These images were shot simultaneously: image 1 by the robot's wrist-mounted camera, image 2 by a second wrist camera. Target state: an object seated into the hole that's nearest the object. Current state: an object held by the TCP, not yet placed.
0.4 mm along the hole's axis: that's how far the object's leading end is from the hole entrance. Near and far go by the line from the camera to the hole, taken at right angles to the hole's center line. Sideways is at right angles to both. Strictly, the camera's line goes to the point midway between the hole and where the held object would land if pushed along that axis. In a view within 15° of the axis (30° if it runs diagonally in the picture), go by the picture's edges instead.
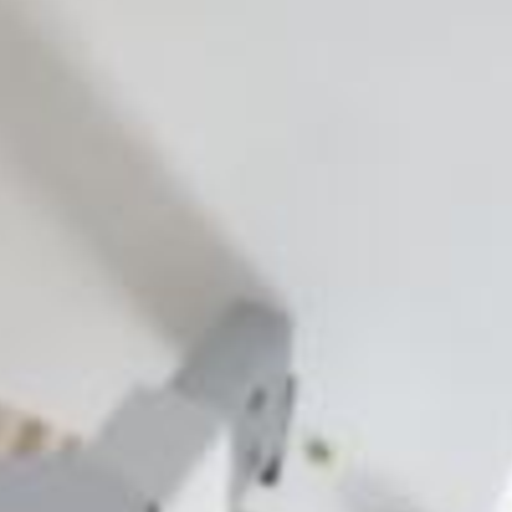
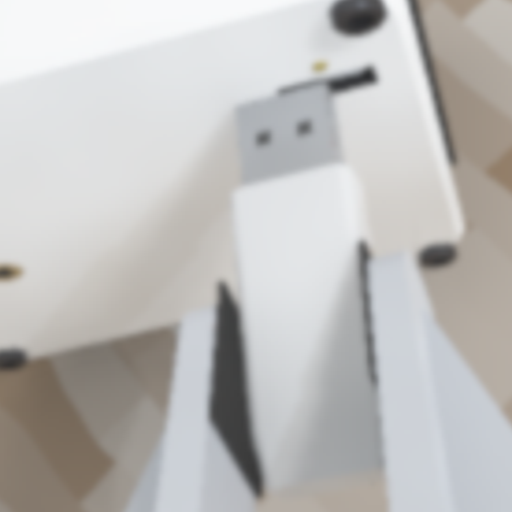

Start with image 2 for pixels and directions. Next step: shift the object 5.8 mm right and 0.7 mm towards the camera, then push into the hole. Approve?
Not yet. Swing the object's tail end 3° right, pivoting on its tip. Turn it 5° clockwise, as seen from its tail end. Then make that move, and slide it straight in.
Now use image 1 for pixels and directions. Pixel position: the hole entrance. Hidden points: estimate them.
(256, 422)
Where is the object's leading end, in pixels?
(261, 371)
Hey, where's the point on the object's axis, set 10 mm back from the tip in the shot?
(196, 457)
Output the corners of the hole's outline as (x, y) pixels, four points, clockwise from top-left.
(234, 349), (297, 377), (275, 490), (218, 464)
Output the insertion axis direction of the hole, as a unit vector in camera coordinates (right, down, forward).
[0.46, -0.70, 0.54]
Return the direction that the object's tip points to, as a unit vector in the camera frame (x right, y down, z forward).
[0.46, -0.67, 0.58]
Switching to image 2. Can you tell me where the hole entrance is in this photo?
(328, 86)
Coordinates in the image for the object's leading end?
(284, 101)
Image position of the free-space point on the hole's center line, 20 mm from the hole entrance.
(359, 231)
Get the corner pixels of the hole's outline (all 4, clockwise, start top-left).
(275, 89), (373, 63), (380, 83), (285, 108)
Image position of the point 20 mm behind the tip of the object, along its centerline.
(303, 249)
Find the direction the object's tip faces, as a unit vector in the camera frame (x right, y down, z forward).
[-0.11, -0.84, 0.54]
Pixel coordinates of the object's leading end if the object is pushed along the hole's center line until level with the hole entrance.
(284, 98)
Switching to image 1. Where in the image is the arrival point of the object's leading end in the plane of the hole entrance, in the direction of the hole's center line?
(264, 367)
